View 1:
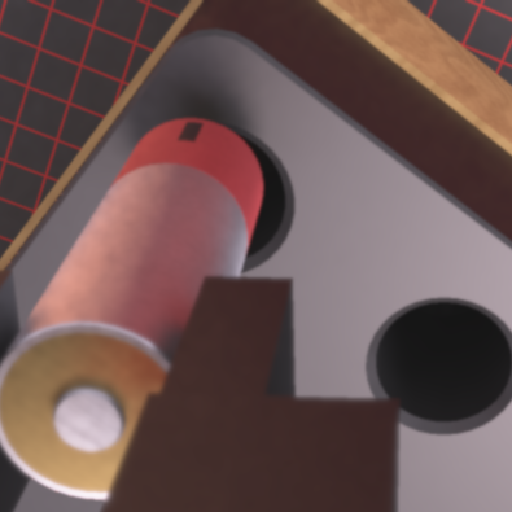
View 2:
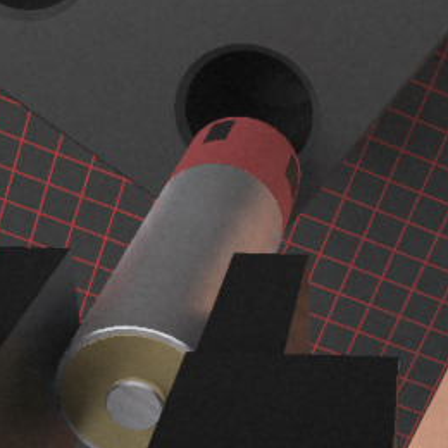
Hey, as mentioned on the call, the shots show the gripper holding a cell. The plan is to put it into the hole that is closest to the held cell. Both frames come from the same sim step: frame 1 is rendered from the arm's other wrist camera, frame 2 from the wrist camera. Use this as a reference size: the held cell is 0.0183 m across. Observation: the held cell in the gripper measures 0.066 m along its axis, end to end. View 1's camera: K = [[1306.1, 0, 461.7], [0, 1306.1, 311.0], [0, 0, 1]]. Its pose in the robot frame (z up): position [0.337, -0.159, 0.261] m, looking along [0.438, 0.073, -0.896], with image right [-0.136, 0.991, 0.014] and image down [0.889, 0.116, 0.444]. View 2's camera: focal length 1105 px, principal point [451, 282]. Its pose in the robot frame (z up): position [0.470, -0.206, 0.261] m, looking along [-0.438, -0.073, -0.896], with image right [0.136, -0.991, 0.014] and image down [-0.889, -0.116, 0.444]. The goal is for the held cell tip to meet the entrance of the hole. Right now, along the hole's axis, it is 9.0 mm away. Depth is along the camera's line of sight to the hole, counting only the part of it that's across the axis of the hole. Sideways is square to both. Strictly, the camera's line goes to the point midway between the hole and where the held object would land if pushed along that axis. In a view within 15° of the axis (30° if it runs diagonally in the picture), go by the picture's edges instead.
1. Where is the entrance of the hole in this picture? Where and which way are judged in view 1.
[211, 200]
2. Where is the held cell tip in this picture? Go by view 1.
[195, 183]
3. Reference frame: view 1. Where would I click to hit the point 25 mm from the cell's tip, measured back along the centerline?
[164, 251]
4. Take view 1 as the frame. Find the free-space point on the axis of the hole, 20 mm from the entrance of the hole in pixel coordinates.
[186, 257]
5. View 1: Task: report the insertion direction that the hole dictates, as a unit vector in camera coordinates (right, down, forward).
[-0.01, -0.44, 0.90]
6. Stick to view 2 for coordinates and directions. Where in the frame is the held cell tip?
[243, 170]
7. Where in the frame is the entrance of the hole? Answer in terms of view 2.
[248, 115]
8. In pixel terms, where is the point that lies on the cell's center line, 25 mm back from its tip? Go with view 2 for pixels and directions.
[211, 238]
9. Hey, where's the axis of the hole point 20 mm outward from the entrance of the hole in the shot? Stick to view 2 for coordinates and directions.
[227, 157]
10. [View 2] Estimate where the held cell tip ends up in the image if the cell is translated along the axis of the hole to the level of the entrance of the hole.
[251, 151]
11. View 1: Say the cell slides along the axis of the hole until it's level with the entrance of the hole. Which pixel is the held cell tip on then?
[206, 160]
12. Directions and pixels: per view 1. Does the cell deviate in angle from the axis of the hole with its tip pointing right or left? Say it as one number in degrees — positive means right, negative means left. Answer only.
-0.5
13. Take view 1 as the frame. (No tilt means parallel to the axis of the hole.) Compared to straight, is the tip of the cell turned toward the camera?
No
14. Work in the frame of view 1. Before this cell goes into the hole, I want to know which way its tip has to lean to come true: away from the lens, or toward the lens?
Toward the lens
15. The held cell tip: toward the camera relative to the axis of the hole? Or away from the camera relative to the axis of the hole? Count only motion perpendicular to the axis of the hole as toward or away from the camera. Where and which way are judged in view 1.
toward
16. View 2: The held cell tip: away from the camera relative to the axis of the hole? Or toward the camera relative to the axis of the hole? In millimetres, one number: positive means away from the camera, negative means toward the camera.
5
